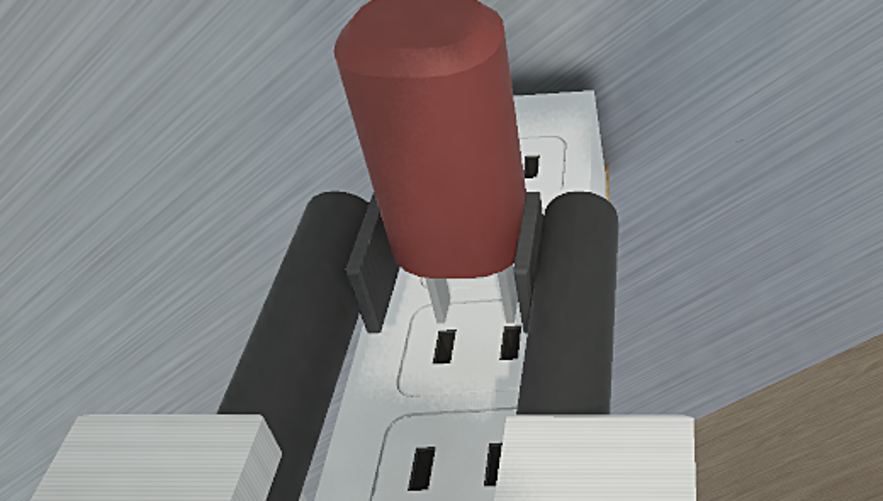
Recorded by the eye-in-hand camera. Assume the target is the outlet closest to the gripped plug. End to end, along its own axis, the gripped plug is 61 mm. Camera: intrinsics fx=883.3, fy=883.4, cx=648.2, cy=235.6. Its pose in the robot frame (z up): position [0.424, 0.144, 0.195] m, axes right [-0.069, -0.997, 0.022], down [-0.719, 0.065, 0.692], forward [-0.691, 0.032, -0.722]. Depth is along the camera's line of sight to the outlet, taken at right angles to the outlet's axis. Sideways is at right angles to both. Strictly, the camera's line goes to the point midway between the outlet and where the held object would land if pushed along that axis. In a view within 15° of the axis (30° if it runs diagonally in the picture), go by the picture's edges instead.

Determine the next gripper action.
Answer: Swing the gripped plug's rear end 3 degrees left, pivoting on its tip. Shift the gripped plug 1.9 mm left and 1.0 mm to the near side. Then push it straight in.
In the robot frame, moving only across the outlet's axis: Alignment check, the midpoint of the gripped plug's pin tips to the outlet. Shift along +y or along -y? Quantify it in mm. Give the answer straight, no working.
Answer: +y, 1.5 mm
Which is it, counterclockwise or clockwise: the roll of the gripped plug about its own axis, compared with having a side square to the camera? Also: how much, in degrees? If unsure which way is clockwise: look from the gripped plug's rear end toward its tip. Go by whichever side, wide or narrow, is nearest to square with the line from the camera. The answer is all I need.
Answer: Clockwise, 17 degrees
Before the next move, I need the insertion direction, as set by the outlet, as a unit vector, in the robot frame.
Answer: [-1.00, 0.00, 0.00]
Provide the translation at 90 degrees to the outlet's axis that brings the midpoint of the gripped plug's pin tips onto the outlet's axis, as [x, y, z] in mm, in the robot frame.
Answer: [0.0, 1.5, 1.5]
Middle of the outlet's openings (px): (477,344)
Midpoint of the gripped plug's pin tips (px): (478,311)
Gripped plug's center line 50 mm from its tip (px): (430,84)
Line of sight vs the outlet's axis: 42 degrees
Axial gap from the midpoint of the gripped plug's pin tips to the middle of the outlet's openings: 7.6 mm
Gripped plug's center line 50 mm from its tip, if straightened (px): (409,85)
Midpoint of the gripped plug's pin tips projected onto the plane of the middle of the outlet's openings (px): (486,337)
